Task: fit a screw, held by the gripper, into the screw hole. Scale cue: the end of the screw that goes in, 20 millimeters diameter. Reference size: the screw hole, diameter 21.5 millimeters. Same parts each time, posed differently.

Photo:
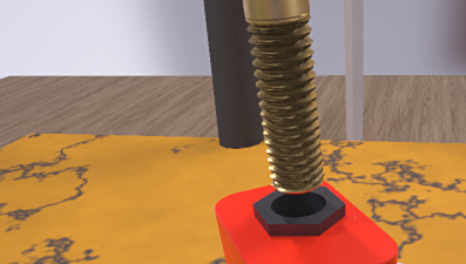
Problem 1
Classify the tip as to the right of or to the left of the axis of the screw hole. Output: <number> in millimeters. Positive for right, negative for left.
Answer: 0.6
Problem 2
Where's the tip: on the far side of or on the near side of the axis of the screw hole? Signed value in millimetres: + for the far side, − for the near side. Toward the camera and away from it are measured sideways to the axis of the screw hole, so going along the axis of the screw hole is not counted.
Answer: 0.3
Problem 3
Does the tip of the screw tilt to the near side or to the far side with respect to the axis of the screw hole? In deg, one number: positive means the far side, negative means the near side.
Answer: 2

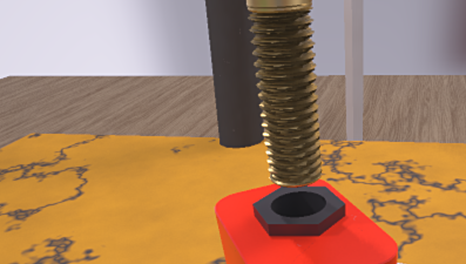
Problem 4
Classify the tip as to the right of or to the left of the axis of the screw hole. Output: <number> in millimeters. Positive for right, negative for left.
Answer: 0.0
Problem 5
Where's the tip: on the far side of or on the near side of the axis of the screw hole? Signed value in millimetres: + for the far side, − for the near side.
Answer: 0.0
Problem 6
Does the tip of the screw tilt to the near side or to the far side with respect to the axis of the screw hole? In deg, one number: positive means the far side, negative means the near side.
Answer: 0

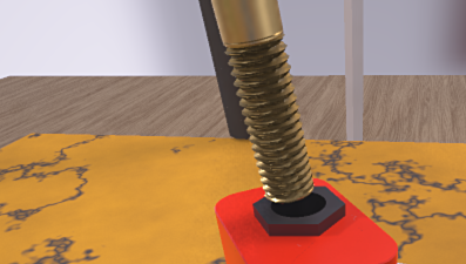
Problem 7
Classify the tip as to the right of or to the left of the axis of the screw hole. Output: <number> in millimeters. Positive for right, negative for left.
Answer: -2.8
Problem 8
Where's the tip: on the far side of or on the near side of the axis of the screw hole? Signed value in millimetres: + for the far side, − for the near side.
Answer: 5.1
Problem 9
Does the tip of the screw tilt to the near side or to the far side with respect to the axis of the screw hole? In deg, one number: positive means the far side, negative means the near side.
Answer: 1

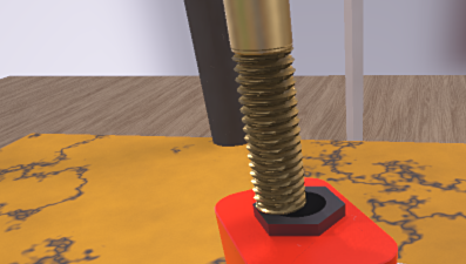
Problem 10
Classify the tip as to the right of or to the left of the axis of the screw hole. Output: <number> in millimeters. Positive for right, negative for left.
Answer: -6.6
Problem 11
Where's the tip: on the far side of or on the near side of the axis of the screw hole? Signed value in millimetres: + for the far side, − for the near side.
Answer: 1.1
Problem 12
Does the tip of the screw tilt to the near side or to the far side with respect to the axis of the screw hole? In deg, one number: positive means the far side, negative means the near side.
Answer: 0

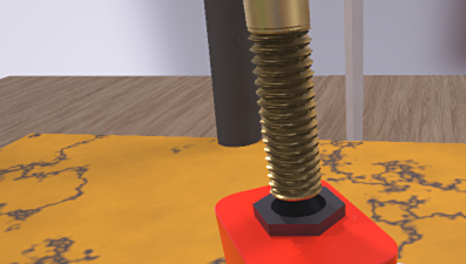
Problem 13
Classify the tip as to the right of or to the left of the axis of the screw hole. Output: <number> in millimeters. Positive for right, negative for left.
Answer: -0.3
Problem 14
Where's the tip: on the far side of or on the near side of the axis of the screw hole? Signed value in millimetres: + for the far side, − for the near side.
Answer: 0.2
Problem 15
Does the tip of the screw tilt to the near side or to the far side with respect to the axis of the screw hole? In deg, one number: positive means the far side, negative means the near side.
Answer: -1

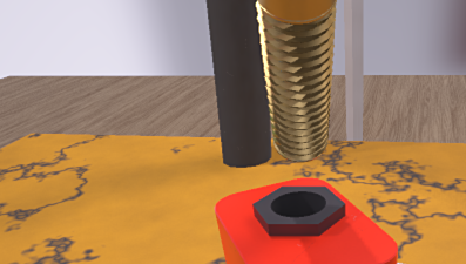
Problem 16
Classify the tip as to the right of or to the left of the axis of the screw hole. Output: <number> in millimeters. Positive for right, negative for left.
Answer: 2.9
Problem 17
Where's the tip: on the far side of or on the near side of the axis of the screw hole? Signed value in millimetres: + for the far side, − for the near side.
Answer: 1.1
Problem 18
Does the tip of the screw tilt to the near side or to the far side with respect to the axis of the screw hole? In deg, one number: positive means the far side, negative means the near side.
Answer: 32

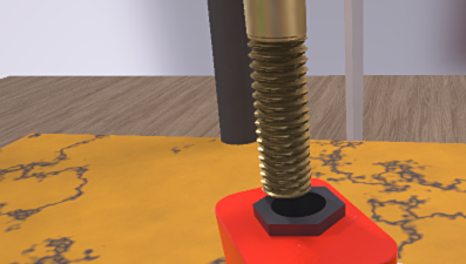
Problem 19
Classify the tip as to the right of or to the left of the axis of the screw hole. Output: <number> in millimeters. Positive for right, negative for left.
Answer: -3.9
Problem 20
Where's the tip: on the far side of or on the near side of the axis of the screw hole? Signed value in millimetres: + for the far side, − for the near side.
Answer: 9.8
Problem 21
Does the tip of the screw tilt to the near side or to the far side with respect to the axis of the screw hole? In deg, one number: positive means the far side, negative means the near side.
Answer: 0

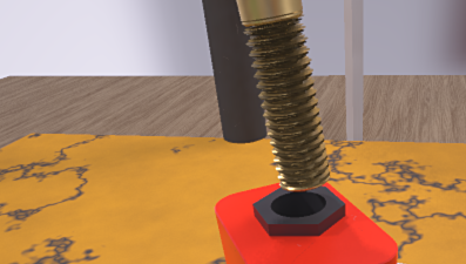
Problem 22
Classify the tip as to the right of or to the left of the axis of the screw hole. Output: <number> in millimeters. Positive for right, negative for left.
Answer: 3.4
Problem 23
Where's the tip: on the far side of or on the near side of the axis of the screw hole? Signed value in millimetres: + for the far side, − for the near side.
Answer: 2.0
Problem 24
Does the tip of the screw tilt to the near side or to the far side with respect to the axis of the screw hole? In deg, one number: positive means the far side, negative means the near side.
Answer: -3
